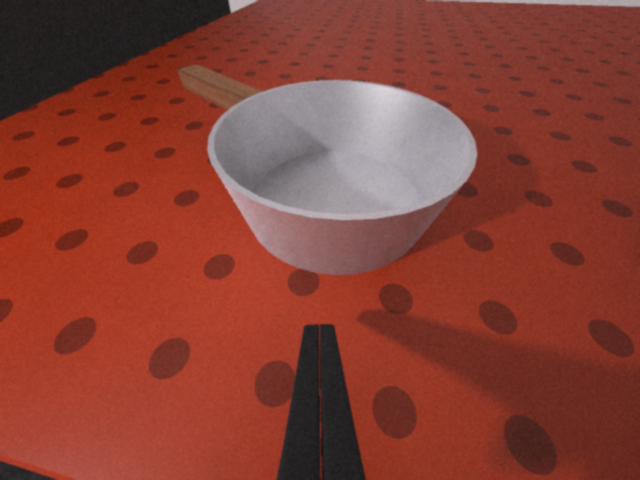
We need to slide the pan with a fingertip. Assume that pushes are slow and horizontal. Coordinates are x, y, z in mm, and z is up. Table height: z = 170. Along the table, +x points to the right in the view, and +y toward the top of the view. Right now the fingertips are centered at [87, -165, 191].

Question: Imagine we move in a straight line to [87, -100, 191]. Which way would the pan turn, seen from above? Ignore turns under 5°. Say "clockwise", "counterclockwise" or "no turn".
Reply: no turn

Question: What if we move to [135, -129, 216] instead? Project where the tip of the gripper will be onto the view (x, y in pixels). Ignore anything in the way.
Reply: [419, 232]

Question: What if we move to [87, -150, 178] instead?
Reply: [319, 307]
